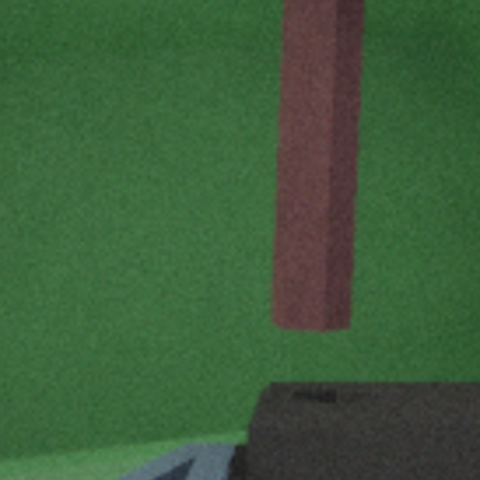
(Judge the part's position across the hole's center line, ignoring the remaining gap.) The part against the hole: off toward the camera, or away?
toward the camera

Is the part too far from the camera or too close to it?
Too close to the camera, by 7.3 mm.

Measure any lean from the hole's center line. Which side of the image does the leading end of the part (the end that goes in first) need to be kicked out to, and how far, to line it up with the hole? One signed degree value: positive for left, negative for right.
-3°

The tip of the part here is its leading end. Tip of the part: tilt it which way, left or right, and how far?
3° to the right

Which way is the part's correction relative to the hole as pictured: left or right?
Right

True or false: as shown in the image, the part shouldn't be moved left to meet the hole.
True
